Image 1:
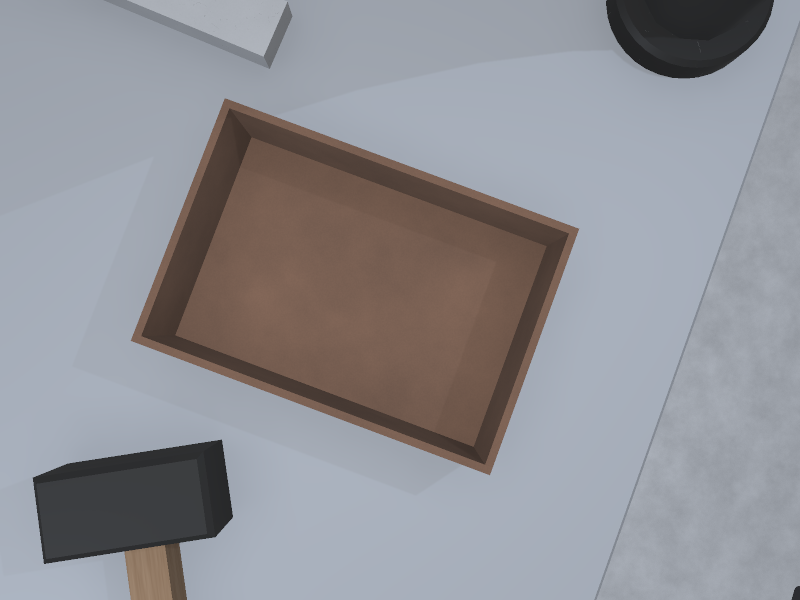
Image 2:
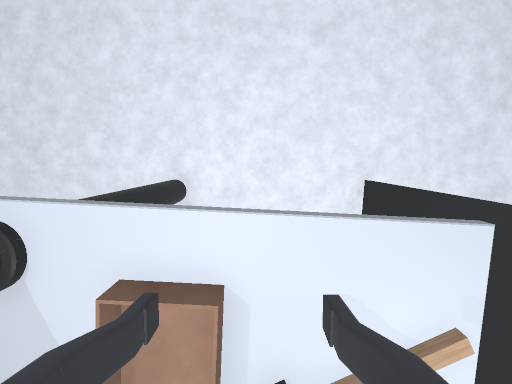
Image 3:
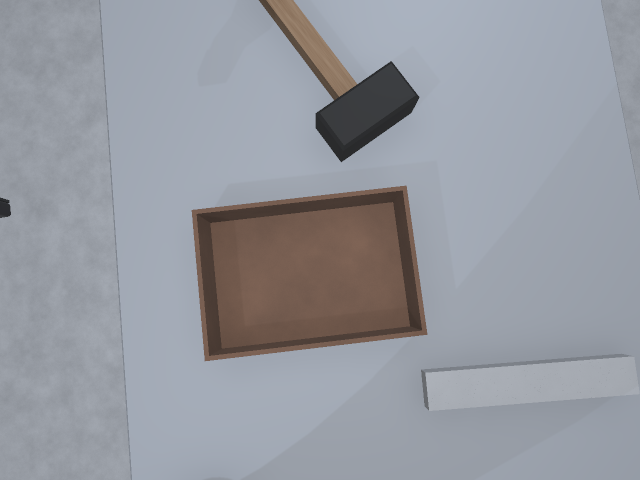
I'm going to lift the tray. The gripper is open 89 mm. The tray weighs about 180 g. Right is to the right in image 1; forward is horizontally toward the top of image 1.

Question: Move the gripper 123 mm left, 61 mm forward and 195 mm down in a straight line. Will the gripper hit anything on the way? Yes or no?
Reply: No
